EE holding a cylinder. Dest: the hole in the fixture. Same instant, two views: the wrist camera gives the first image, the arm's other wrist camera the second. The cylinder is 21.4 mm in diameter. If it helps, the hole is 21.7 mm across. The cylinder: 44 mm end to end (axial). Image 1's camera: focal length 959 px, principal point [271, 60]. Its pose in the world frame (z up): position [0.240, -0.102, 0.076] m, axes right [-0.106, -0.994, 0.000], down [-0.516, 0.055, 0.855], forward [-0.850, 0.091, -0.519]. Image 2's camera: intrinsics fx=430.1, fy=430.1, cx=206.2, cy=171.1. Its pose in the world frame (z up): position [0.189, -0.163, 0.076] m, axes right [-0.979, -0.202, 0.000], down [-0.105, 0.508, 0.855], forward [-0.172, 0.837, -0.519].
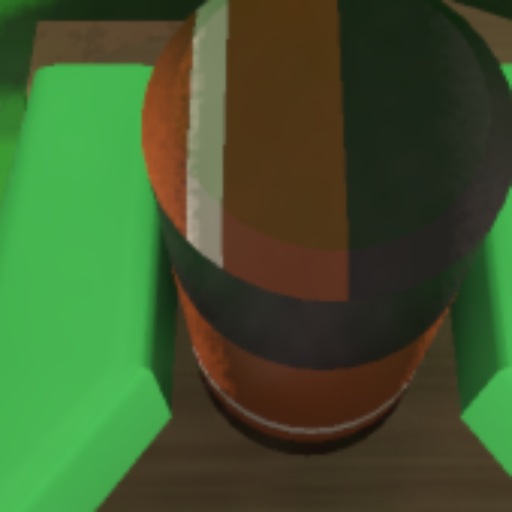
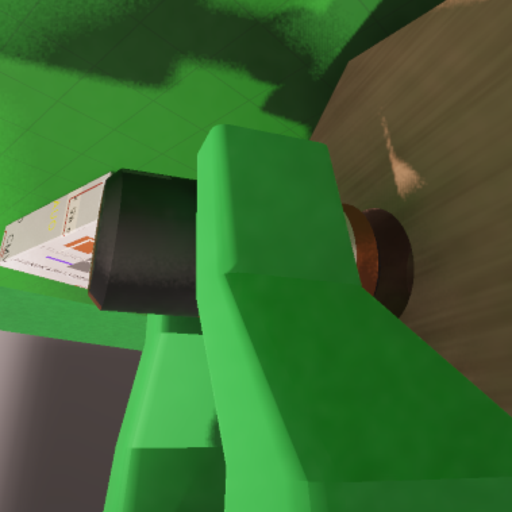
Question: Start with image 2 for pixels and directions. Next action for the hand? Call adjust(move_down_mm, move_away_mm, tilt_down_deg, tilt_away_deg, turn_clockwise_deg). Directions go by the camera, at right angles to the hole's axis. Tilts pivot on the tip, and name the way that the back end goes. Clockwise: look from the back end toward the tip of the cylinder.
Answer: adjust(0.0, 0.0, 0, 0, 0)
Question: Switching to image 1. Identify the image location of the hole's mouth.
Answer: [305, 338]
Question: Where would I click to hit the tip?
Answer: [306, 324]
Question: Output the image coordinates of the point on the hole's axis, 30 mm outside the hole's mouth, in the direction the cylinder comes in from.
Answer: [317, 224]
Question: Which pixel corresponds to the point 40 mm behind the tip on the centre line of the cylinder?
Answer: [327, 131]
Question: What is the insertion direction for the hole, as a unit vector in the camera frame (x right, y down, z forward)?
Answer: [0.00, 0.52, 0.85]
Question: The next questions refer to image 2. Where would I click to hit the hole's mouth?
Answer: [369, 267]
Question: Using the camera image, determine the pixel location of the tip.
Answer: [348, 264]
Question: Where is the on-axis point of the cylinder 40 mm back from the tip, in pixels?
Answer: [123, 238]
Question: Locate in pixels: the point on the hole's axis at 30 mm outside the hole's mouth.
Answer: [212, 249]
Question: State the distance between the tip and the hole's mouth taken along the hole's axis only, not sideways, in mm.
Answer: 4.5 mm
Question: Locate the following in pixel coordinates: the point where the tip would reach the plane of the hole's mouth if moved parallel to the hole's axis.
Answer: [369, 267]
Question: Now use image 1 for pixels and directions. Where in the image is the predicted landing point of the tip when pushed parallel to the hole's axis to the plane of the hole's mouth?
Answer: [304, 337]
